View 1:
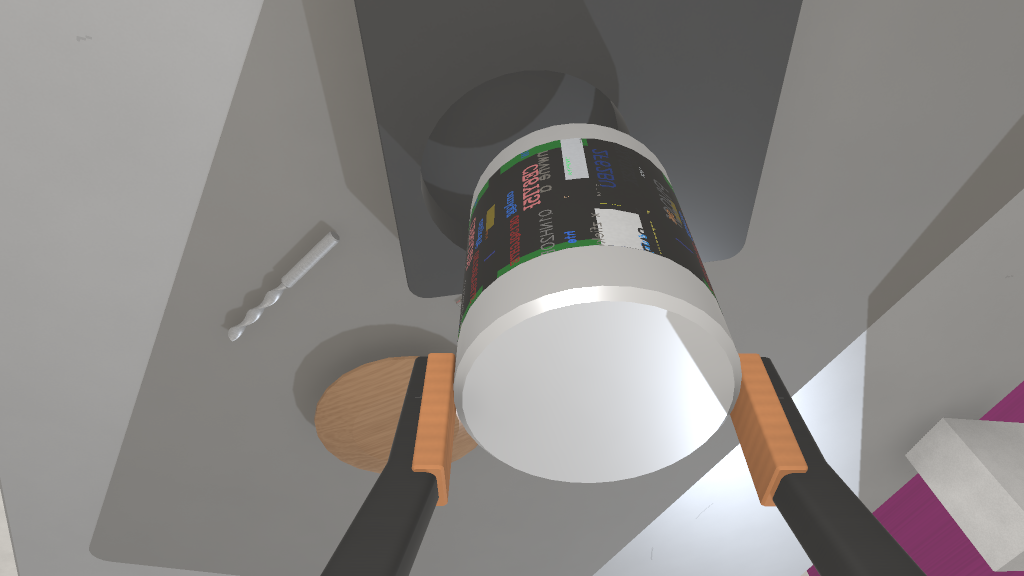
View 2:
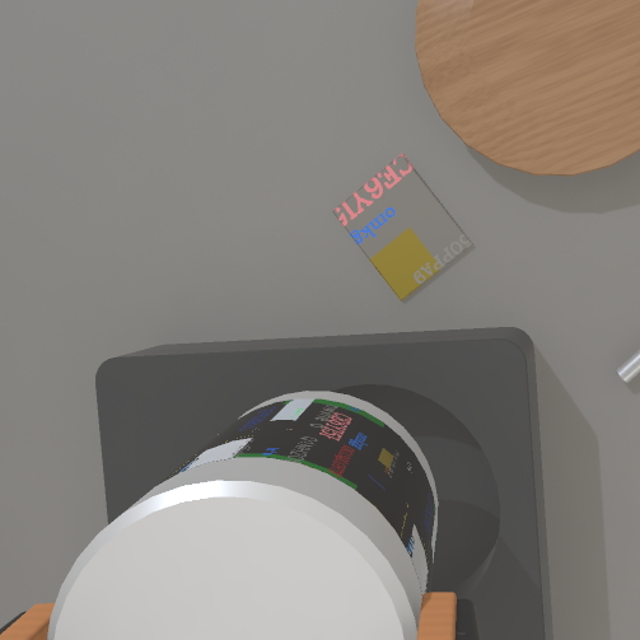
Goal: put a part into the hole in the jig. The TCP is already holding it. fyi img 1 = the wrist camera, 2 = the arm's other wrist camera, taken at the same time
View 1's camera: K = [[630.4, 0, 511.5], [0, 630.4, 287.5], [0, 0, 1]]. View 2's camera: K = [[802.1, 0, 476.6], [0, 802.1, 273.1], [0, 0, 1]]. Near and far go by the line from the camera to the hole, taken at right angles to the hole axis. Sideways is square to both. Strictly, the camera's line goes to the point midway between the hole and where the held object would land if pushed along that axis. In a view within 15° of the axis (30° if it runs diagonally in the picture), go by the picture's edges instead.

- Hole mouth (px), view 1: (528, 176)
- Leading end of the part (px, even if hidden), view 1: (571, 214)
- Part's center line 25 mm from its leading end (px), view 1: (577, 263)
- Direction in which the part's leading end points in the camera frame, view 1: [0.00, -0.63, 0.78]
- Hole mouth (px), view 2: (375, 508)
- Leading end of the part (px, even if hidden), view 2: (318, 508)
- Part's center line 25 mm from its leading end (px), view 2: (297, 547)
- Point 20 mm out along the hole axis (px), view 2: (354, 535)
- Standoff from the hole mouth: 15.8 mm
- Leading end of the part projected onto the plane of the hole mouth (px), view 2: (338, 488)
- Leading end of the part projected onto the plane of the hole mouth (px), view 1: (560, 188)
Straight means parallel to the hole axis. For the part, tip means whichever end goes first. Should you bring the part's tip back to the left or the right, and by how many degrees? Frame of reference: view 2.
The right, 9°
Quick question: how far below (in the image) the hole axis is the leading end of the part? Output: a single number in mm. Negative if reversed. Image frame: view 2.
-5.0
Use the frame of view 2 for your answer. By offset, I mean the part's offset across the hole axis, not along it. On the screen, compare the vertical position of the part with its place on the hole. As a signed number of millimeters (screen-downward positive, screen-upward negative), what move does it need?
+5.0 mm
